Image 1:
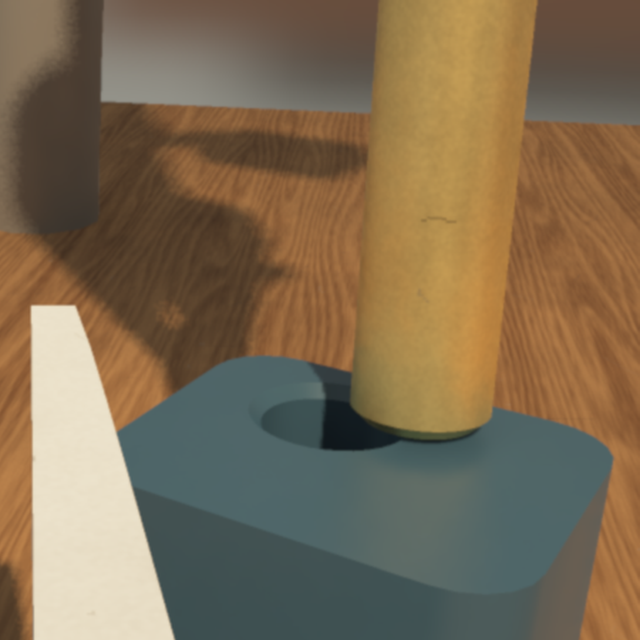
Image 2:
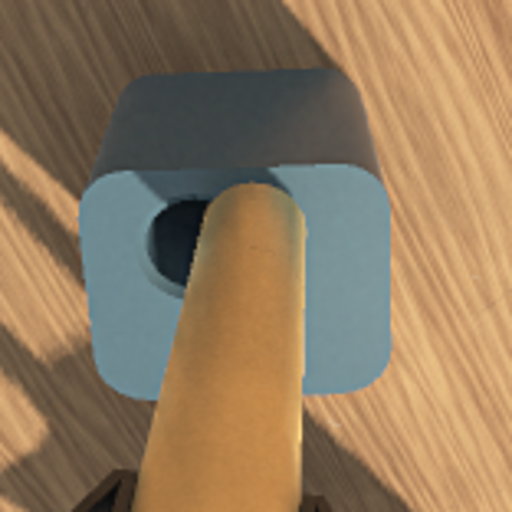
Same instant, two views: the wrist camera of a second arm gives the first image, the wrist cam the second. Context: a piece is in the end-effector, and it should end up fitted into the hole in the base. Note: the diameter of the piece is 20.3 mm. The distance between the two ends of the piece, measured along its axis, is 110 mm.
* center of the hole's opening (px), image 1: (329, 414)
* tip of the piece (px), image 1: (418, 418)
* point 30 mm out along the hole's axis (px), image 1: (347, 226)
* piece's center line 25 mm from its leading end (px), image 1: (433, 257)
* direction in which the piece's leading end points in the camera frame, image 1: [0.01, 0.95, 0.30]
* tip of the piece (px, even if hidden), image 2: (254, 226)
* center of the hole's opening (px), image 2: (196, 249)
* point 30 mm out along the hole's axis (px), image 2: (187, 324)
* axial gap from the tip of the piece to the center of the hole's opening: 0.001 m
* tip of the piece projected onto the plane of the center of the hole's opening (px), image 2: (254, 224)
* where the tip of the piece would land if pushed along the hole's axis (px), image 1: (418, 423)
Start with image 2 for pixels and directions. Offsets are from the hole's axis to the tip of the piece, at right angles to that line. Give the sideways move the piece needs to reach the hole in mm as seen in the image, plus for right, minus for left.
-11 mm
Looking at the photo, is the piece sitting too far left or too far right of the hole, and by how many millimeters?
Too far right, 11 mm
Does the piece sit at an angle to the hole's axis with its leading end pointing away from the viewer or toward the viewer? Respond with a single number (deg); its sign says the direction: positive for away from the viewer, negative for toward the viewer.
+3
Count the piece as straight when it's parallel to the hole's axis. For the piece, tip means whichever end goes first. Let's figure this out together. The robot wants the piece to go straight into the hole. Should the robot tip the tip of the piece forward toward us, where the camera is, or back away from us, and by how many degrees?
Forward toward us, 3 degrees.
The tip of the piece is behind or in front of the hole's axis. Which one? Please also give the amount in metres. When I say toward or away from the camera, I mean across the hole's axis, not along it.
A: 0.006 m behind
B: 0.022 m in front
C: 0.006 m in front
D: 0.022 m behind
C
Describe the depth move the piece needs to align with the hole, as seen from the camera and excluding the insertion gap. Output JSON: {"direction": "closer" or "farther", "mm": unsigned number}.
{"direction": "farther", "mm": 6}
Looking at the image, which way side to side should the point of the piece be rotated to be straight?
Left
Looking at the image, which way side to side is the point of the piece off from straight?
Right
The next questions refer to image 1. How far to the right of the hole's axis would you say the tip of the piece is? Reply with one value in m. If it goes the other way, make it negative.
+0.013
